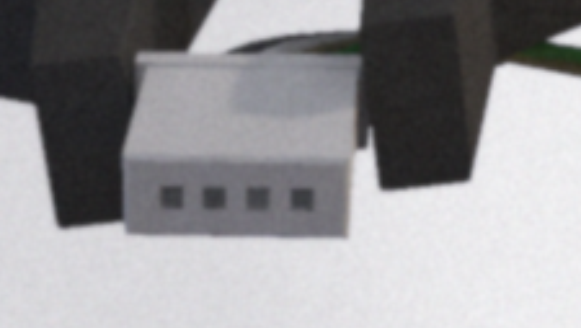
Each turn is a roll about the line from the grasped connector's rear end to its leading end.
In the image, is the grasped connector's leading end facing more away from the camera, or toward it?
Toward
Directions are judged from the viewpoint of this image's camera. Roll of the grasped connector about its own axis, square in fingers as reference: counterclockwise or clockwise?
Clockwise
